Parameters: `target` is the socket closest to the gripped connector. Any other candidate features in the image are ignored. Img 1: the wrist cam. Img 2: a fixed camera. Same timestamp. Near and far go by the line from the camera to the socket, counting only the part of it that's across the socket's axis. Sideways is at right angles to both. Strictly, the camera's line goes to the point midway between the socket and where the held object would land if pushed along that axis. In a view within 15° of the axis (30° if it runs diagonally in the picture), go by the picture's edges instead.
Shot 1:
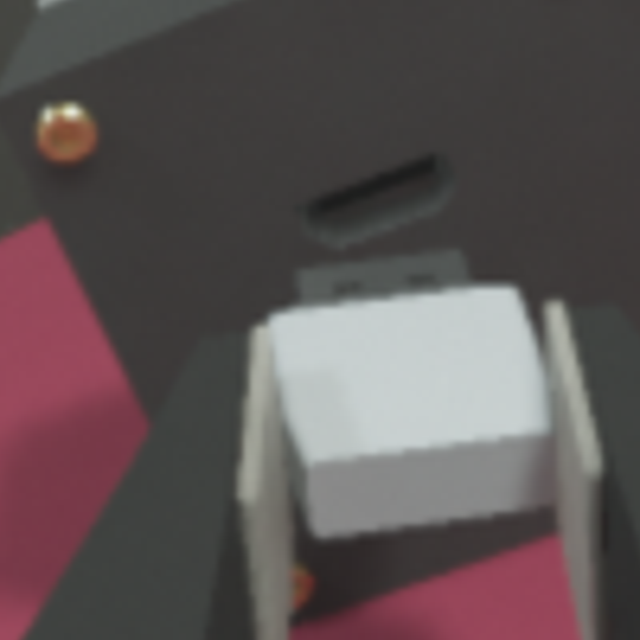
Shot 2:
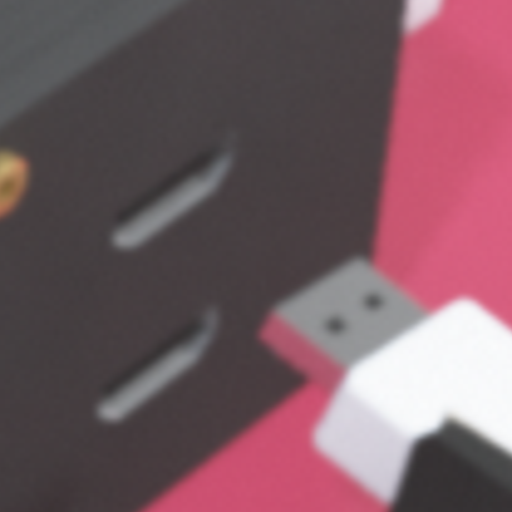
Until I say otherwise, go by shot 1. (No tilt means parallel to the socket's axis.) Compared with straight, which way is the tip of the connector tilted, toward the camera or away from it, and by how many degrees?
Toward the camera, 9°
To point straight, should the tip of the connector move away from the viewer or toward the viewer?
away
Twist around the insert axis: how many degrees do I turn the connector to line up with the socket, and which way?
18°, counterclockwise
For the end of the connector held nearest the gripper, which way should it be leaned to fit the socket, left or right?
left
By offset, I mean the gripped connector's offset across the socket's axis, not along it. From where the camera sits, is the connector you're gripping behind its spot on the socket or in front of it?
Behind
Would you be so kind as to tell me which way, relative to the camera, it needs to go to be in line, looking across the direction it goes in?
Toward the camera
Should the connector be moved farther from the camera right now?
No
